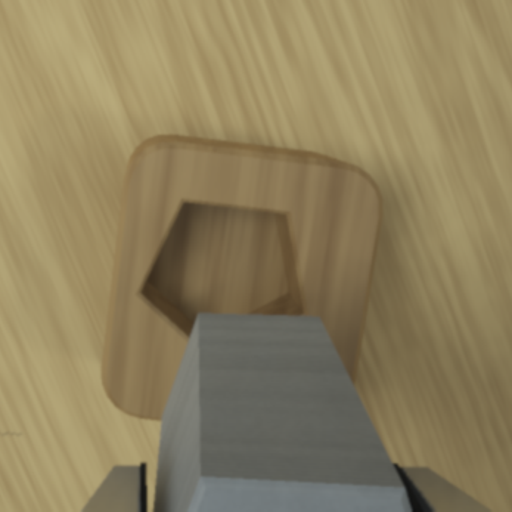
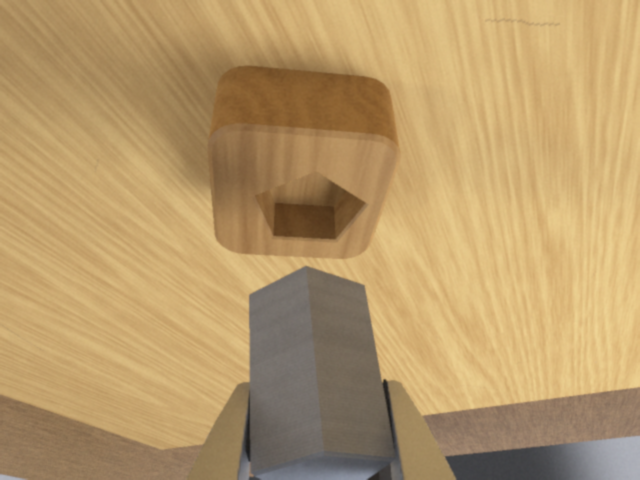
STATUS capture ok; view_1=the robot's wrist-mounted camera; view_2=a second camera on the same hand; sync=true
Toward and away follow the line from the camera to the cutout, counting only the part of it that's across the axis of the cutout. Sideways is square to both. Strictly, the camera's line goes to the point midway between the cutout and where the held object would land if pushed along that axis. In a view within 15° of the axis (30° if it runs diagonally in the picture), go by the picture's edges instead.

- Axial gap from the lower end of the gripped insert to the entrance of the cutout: 37.0 mm
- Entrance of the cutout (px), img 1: (225,278)
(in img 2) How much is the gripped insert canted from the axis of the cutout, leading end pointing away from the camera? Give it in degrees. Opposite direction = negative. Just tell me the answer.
2
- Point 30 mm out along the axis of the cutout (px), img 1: (247,325)
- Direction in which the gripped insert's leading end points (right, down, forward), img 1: [0.10, -0.15, 0.98]
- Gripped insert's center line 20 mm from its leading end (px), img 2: (313,365)
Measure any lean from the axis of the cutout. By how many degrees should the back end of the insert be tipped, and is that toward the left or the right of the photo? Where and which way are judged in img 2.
4°, toward the left.
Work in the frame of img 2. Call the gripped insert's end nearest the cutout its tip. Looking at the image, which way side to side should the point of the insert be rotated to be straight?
Right
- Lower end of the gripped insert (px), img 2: (307,297)
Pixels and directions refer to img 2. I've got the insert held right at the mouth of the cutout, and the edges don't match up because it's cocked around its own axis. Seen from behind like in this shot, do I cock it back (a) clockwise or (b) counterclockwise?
a
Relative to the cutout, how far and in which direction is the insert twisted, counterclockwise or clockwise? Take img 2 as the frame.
It's twisted 7° counterclockwise.
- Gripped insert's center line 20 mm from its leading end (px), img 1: (269,459)
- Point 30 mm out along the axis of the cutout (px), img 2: (309,290)
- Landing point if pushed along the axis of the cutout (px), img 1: (227,315)
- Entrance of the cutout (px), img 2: (309,212)
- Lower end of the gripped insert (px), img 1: (256,389)
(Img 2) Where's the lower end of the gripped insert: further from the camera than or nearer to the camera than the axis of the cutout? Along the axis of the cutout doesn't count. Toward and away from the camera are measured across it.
Nearer
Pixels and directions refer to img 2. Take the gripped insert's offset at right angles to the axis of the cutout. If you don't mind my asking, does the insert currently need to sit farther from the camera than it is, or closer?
farther
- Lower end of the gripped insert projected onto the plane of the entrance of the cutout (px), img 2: (306,196)
